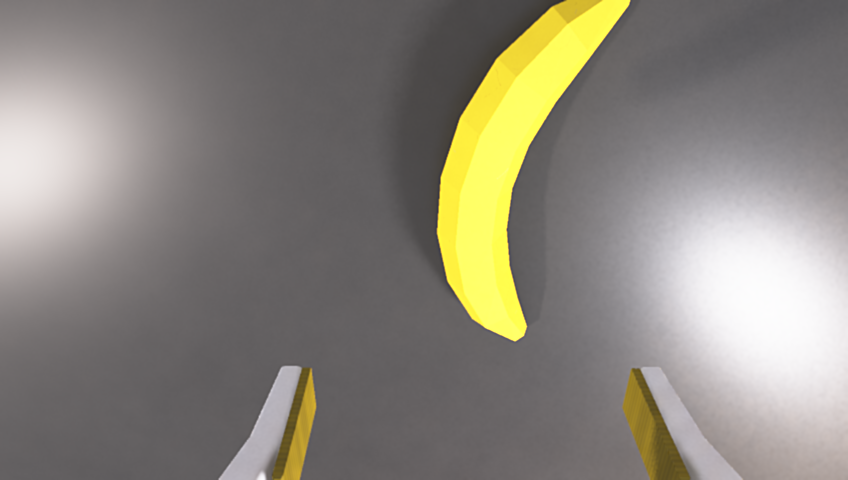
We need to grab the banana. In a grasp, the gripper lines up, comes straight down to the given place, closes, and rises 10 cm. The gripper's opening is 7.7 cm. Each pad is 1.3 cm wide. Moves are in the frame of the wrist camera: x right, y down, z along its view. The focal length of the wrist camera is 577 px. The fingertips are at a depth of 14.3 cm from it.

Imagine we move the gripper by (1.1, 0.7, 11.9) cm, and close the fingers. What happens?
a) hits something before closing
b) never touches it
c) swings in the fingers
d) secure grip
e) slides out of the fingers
e

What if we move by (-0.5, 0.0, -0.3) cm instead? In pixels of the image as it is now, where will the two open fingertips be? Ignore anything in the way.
(292, 390) and (611, 390)

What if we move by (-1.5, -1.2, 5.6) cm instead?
(301, 310) and (524, 310)
